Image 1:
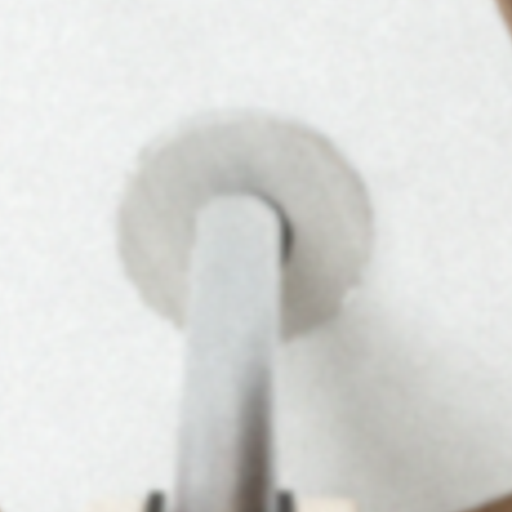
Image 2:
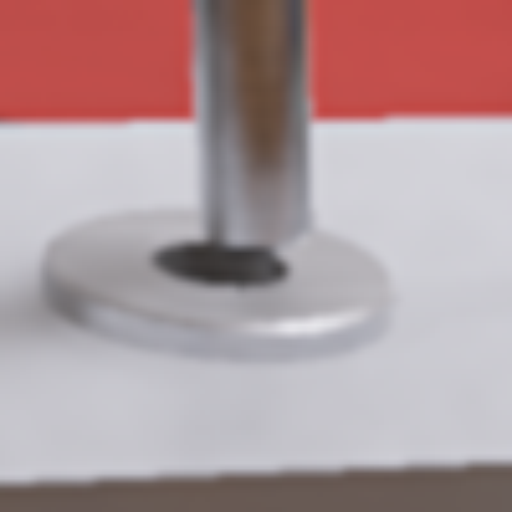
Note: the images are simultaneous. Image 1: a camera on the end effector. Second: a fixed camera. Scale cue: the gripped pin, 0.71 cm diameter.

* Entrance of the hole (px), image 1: (242, 237)
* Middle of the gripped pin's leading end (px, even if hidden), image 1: (237, 224)
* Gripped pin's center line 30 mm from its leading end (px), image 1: (226, 457)
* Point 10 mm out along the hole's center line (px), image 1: (236, 292)
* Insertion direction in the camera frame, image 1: [0.02, -0.48, 0.87]
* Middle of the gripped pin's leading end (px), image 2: (256, 239)
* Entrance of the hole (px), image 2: (221, 264)
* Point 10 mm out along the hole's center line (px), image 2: (234, 104)
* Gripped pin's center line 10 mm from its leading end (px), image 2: (251, 79)
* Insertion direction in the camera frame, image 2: [-0.10, 0.84, 0.53]
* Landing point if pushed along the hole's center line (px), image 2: (254, 267)
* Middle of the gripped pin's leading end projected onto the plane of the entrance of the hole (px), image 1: (238, 215)
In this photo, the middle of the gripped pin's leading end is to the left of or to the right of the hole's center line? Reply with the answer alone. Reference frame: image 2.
Right
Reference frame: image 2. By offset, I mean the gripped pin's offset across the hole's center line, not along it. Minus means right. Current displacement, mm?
-2.1 mm
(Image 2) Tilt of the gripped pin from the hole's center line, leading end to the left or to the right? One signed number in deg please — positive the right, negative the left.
7
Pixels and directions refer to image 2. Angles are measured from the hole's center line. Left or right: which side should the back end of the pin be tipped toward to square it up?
Right
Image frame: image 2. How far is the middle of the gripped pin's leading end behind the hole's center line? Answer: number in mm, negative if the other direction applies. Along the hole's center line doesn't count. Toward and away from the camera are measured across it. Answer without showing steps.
0.0
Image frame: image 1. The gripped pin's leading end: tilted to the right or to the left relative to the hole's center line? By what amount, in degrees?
Left, 2°
